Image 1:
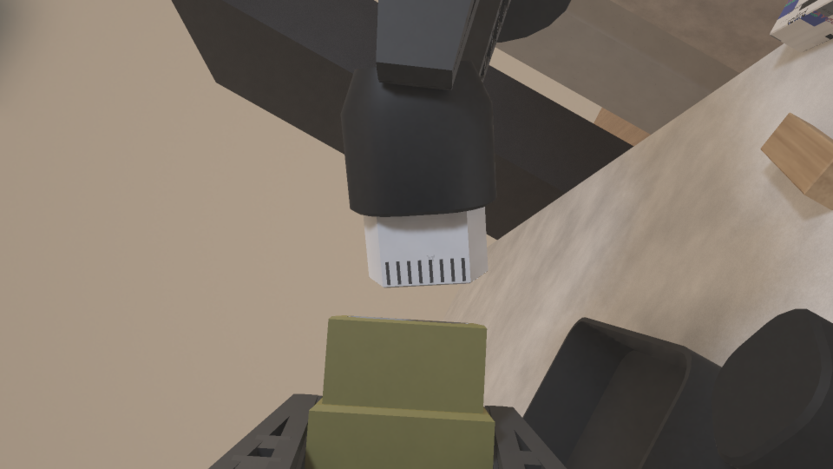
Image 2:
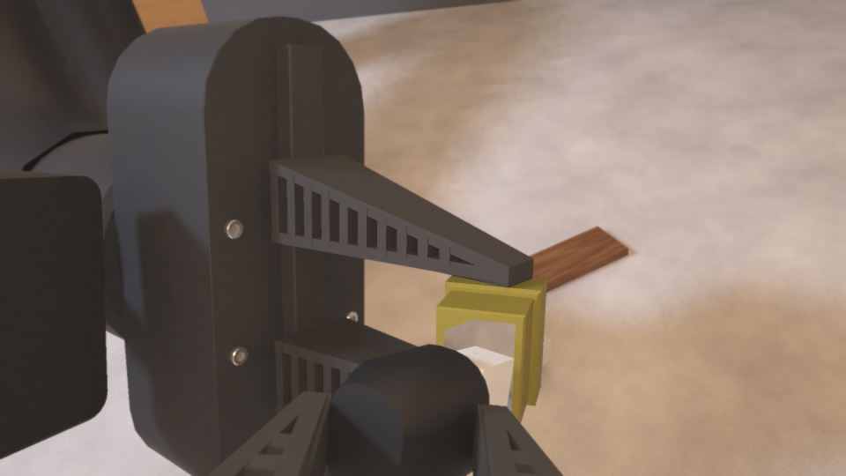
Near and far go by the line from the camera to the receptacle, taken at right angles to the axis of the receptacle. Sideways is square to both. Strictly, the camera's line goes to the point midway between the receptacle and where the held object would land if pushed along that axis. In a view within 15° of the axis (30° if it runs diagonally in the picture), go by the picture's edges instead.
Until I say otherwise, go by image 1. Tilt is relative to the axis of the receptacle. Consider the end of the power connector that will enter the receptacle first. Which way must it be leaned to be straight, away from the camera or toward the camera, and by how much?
Toward the camera, 20.3°
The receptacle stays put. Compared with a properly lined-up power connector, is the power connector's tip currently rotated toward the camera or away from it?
The tip is rotated 20.3° away from the camera.
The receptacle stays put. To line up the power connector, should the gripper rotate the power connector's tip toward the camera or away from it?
Rotate the tip 20.3° toward the camera.
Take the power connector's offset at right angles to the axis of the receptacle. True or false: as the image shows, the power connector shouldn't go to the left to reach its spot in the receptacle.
False
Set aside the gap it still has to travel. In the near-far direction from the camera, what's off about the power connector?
It's too far from the camera.
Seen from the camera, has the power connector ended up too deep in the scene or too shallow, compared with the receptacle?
Too deep
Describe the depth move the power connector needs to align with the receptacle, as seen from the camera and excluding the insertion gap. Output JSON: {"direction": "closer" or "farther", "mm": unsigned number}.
{"direction": "closer", "mm": 1}
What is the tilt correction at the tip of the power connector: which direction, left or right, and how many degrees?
Left, 7.5°
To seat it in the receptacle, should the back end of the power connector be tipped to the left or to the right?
right
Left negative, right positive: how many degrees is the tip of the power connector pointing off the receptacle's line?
7.5°
